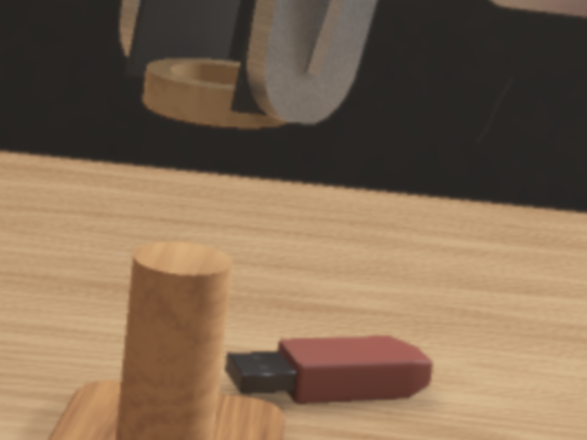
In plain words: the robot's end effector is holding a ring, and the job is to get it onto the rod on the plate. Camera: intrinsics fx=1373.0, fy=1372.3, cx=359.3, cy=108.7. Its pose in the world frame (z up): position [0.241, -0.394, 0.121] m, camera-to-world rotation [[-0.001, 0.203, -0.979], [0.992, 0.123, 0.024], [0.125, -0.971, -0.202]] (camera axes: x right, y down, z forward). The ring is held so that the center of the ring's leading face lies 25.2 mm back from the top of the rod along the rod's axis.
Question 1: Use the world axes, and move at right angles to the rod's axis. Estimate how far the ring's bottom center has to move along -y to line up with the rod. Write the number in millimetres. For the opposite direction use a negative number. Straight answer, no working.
3
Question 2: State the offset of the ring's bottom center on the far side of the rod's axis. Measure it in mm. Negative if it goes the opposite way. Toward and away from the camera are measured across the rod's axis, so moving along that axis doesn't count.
3
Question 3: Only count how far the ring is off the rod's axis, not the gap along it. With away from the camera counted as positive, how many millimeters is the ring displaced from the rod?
3 mm
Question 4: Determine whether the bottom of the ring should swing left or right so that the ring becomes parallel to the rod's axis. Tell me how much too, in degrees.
0°
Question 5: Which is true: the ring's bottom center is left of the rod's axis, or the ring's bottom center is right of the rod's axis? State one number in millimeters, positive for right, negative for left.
3
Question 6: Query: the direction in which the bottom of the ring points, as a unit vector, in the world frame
[0.00, 0.00, -1.00]
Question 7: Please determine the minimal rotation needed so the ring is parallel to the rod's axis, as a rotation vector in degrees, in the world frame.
[0, 0, 0]
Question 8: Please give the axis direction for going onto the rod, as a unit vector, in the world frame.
[0.00, 0.00, -1.00]
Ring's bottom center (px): (218, 109)
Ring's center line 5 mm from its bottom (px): (221, 79)
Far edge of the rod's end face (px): (185, 242)
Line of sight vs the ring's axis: 78°
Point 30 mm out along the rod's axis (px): (201, 83)
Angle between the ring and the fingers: 8°
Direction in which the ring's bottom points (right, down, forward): [-0.13, 0.97, 0.20]
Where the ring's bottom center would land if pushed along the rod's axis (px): (203, 253)
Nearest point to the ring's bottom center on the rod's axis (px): (198, 111)
